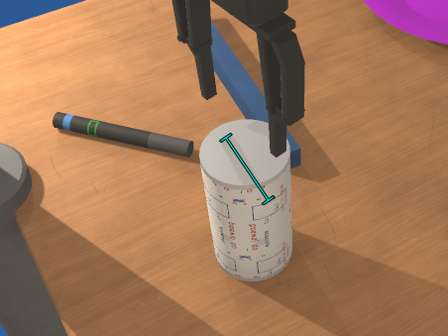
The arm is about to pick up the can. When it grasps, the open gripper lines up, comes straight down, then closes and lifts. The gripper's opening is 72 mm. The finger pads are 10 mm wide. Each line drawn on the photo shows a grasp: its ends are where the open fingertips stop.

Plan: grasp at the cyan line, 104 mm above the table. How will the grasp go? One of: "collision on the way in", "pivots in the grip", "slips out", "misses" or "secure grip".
secure grip
